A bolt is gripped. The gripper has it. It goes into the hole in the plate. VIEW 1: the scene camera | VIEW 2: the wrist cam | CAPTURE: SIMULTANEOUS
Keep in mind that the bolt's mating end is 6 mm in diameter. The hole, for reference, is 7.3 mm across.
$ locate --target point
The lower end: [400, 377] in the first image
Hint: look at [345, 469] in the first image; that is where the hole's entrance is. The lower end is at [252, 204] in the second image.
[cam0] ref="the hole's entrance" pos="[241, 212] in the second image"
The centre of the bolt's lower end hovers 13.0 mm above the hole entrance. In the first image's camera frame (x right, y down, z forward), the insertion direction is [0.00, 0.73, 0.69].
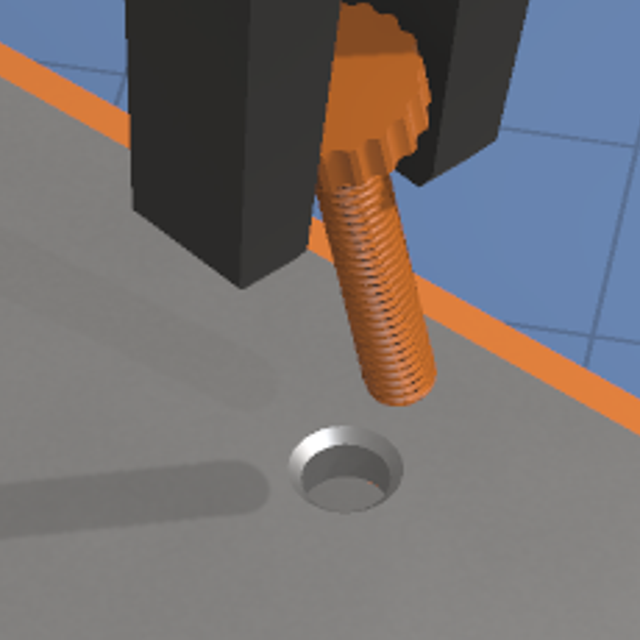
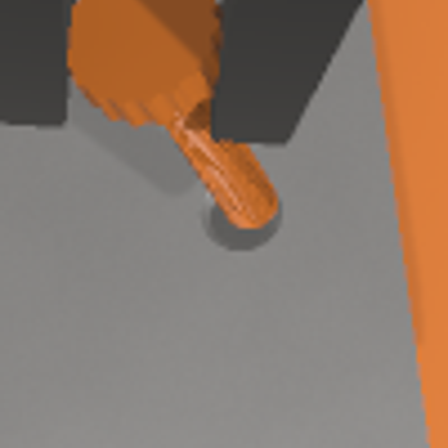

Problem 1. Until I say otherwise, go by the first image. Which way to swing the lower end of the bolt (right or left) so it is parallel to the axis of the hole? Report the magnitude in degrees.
Left, 8 deg
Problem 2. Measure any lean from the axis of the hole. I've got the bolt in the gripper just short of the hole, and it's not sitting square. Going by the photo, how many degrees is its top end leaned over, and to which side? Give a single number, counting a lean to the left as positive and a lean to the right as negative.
8°
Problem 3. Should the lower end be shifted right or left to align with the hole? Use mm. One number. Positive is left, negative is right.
4.4
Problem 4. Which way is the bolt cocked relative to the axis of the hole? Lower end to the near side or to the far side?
Far side
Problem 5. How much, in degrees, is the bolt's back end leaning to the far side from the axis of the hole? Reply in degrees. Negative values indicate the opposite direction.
-9
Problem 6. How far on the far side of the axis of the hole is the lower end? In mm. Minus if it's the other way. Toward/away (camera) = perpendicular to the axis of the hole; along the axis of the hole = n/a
-1.8
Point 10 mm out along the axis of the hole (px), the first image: [345, 386]
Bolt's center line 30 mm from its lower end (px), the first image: [347, 159]
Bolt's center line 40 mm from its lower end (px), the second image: [140, 33]
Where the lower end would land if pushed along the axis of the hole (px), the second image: [256, 249]
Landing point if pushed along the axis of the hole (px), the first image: [400, 485]
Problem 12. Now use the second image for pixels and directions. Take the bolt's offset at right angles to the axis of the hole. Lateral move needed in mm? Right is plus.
-1.3 mm
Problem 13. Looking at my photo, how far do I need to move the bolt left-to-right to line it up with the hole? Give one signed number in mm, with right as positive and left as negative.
-1.3 mm
